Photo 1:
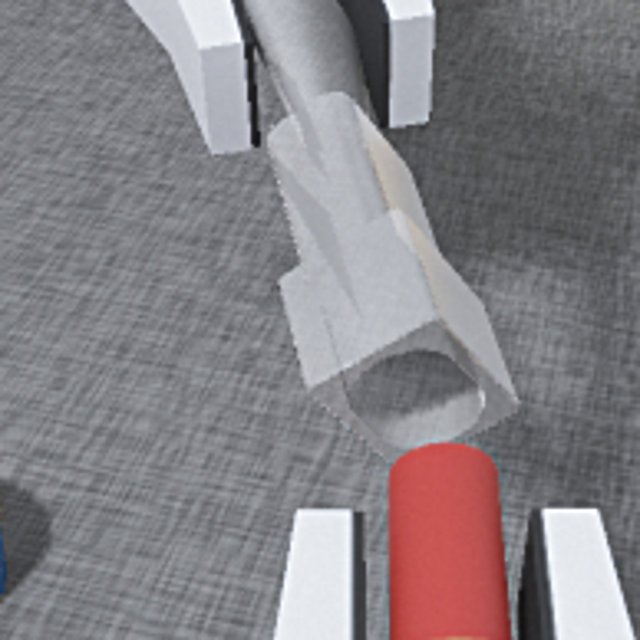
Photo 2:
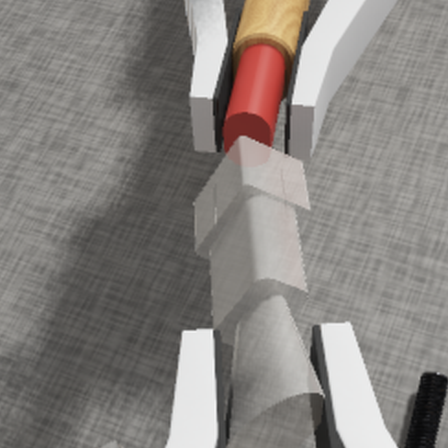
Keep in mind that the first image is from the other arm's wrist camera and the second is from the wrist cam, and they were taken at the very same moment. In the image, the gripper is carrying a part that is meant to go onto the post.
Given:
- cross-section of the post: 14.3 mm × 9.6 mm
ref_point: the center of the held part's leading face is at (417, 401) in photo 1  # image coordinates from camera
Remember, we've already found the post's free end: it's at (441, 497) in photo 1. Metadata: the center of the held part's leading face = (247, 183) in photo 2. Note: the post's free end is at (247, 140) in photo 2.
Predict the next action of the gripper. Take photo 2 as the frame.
Tilt the part's back end 11° to the left and 8° further from the camera, pivoting on its leading end. Roll it 31° anticlockwise, as seen from its back end. Move the part 1.7 mm to the left. Then push it straight on.
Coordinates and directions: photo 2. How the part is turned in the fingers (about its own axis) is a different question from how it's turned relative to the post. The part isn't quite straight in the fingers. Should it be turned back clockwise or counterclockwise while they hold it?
It should be turned back counterclockwise, 31 degrees.
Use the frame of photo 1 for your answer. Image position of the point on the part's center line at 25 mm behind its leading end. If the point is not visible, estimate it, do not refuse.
(359, 217)
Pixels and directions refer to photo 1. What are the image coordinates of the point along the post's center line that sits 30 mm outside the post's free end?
(430, 273)
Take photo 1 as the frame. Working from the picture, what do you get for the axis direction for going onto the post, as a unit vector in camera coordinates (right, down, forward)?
[-0.01, 0.77, -0.64]
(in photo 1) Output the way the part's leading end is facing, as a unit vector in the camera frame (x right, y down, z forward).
[0.21, 0.81, -0.55]
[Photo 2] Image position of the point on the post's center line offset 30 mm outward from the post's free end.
(221, 255)
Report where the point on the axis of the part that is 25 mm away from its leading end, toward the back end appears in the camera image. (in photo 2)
(255, 277)
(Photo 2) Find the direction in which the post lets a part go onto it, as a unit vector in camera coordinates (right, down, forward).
[0.18, -0.83, 0.53]
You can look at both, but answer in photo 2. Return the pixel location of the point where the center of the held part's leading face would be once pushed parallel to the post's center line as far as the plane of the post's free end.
(256, 141)
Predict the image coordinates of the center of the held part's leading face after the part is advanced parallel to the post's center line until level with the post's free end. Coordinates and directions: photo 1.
(421, 496)
